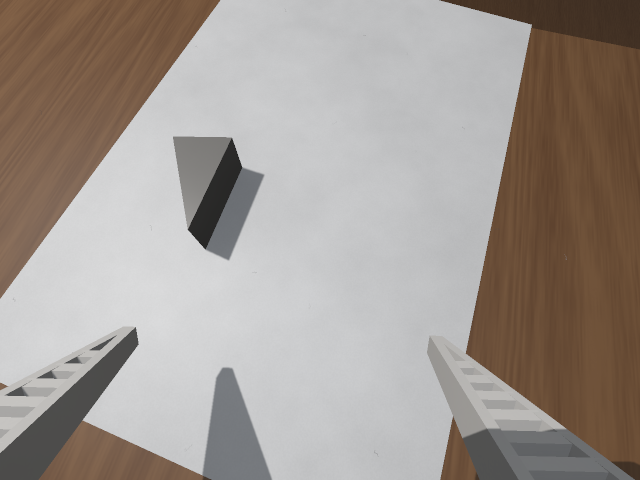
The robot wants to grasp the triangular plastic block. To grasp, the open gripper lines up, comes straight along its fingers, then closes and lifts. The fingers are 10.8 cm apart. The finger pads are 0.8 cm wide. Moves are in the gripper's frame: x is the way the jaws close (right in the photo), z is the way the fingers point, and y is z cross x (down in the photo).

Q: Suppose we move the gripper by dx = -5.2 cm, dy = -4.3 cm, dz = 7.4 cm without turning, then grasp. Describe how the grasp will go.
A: It's held firmly, and lifts cleanly.
